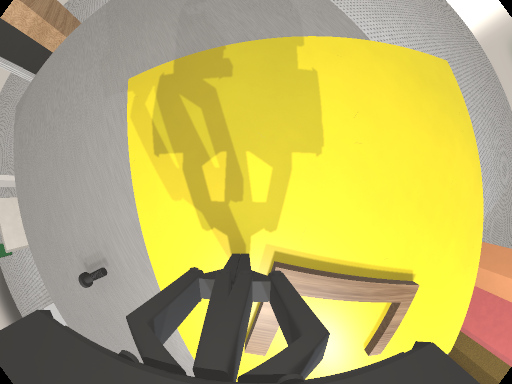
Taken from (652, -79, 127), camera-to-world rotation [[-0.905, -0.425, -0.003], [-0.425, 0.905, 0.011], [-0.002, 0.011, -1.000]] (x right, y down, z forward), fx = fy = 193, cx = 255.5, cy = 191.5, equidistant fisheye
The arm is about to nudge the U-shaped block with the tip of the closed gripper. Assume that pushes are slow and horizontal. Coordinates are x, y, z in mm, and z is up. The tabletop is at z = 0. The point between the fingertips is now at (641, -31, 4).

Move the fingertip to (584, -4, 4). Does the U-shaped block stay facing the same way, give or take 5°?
No

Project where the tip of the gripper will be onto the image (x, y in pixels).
(295, 317)
